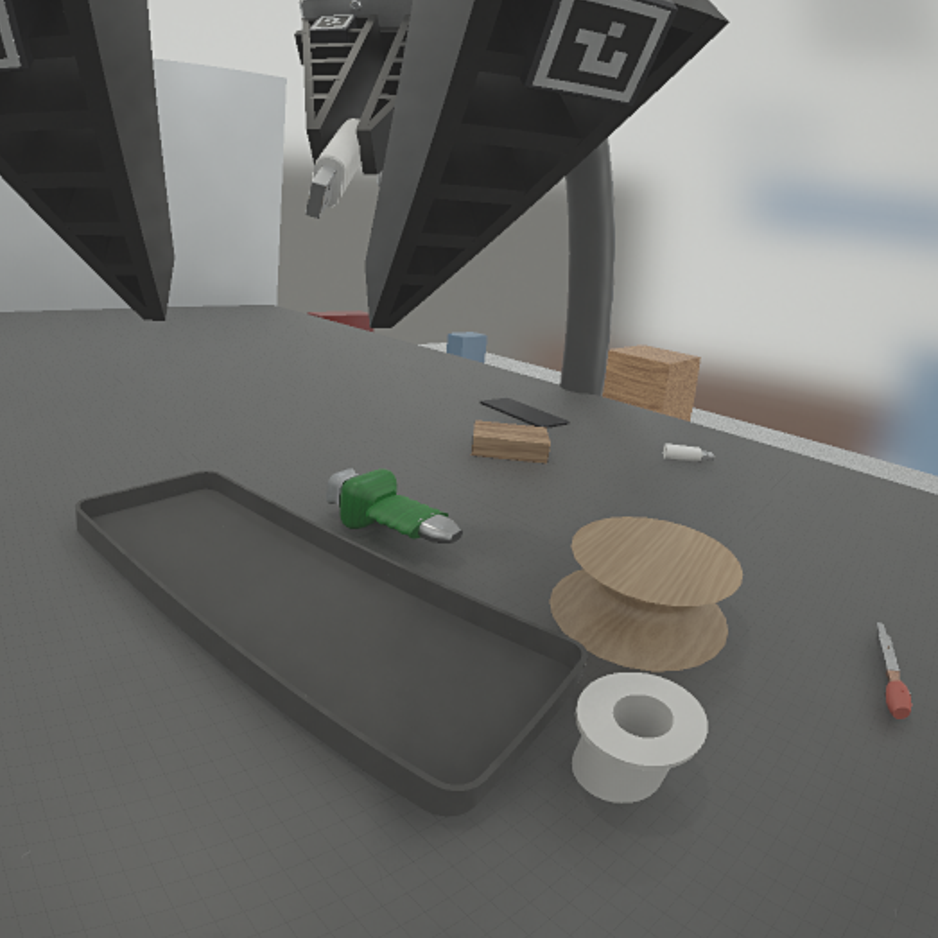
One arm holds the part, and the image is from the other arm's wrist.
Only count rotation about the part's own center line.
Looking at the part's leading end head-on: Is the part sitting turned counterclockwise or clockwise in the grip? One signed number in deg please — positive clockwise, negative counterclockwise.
+17
